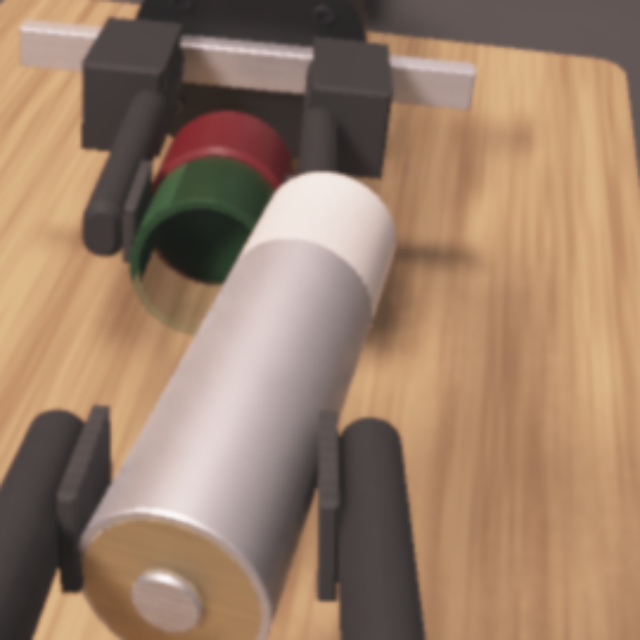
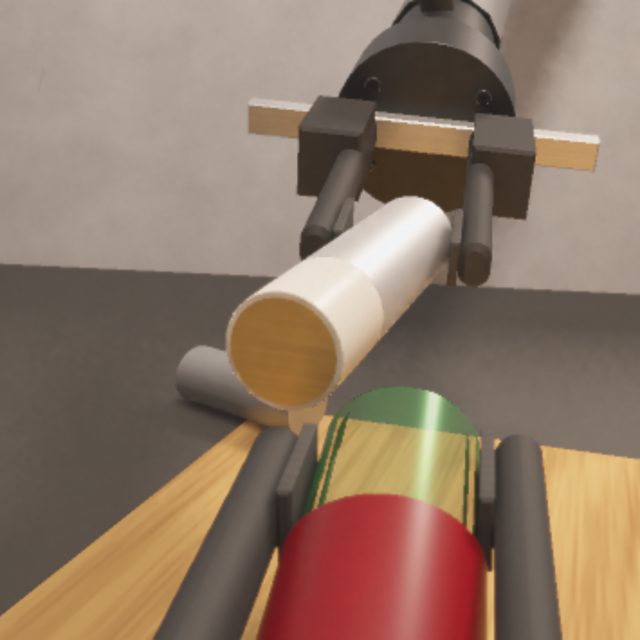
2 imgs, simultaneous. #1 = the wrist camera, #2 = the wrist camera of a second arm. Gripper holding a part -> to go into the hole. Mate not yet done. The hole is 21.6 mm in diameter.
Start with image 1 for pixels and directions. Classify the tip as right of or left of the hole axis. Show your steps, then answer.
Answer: Tip at (330, 230), hole at (202, 269)
Gap along the axis ≈ 7.6 mm
Pushed straight in, it lands at (330, 213)
Its miss has a component of 119.0 px right
Scale that way ≈ 6.01 px/mm
Offset = 119.0 / 6.01 = 19.8 mm
Answer: right
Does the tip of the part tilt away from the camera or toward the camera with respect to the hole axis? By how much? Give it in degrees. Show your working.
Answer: If it were straight, the part would be seen about 22° from end-on
It's seen about 34° from end-on
Its tail end leans 34 - 22 = 12° away from the camera, so its tip points toward the camera
Answer: toward, 12°
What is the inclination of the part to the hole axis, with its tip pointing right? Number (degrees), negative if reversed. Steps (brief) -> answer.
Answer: Tip at (330, 230)
50 mm back along its center line: (232, 453)
If it were straight, that would be at (332, 398)
The difference has a component of 89.8 px left
At about 8.74 px/mm, that's 89.8 / 8.74 = 10.3 mm
Its tail end leans asin(10.3 / 50) = 12° that way, so its tip points right
Answer: 12
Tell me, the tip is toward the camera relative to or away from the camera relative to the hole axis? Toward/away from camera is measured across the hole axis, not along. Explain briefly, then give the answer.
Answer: Image 1: tip at (330, 230), hole at (202, 269)
Image 2: tip at (282, 352), hole at (402, 447)
Let g be the gap along the axis, d the offset away from image 1's camera, and s the offset to the right in image 1
s ≈ 19.8 mm
In image 1 it looks -10.9 mm out along the axis: 0.42 g + 0.9 d - 0.12 s = -10.9
In image 2 it looks 12.1 mm out along the axis: 0.67 g - 0.73 d - 0.13 s = 12.1
Solving: g = 7.7 mm, d = -13.1 mm
Answer: toward
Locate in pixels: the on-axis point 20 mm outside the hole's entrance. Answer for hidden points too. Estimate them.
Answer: (187, 324)
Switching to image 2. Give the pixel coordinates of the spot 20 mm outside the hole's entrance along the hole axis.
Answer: (414, 371)
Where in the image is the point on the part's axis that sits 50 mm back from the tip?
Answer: (385, 261)
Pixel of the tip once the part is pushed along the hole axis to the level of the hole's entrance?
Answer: (270, 381)
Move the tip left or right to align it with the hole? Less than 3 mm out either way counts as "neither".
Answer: right
